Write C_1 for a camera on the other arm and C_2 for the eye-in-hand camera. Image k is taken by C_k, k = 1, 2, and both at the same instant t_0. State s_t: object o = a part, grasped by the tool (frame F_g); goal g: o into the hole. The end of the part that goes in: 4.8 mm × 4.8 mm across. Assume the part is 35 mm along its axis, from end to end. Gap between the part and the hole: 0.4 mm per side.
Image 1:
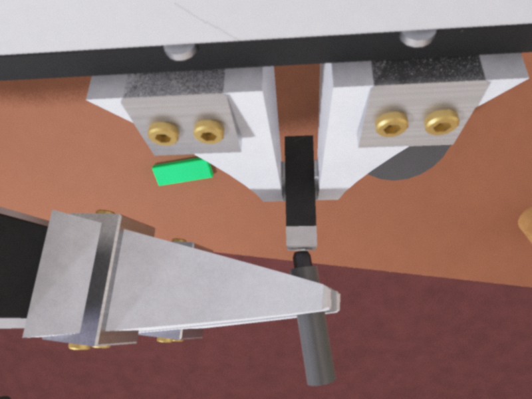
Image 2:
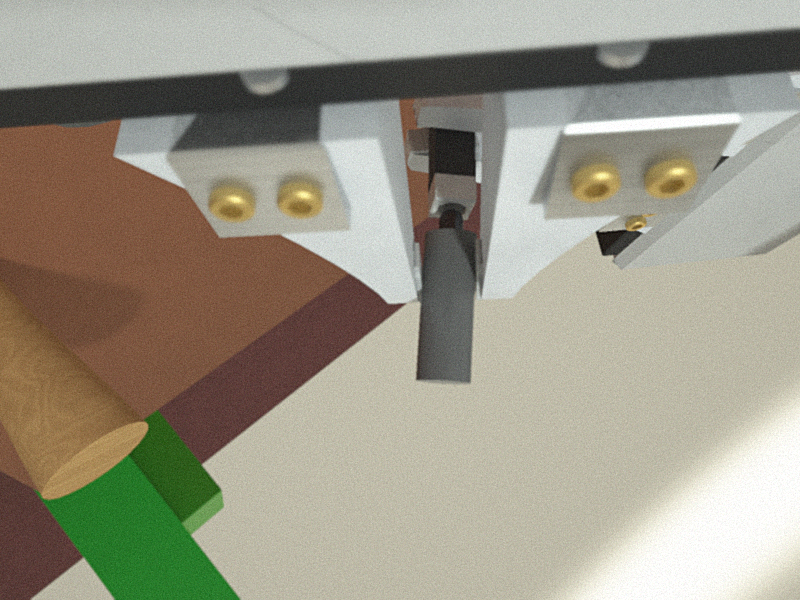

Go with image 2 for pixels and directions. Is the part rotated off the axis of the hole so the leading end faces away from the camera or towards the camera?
towards

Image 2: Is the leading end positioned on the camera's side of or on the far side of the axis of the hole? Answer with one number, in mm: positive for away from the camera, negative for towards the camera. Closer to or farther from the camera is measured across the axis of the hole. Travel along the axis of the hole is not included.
0

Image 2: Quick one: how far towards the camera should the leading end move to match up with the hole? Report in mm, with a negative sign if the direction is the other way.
0

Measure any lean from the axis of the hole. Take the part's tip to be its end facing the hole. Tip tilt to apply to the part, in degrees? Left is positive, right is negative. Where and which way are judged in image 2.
+3°

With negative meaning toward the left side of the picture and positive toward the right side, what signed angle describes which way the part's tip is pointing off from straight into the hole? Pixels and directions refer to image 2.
+3°
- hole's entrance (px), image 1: (301, 248)
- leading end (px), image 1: (300, 251)
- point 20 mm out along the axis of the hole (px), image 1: (303, 321)
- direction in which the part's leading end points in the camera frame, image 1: [-0.14, -0.96, 0.23]
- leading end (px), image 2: (451, 212)
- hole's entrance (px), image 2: (451, 210)
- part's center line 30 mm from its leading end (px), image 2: (444, 357)
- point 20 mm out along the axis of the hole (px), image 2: (452, 300)
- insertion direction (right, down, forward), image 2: [0.02, -0.94, 0.34]
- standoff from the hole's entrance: 1 mm
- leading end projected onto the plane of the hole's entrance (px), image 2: (451, 209)
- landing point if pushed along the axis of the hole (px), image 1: (300, 248)

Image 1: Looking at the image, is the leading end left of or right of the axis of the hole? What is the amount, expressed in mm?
0 mm
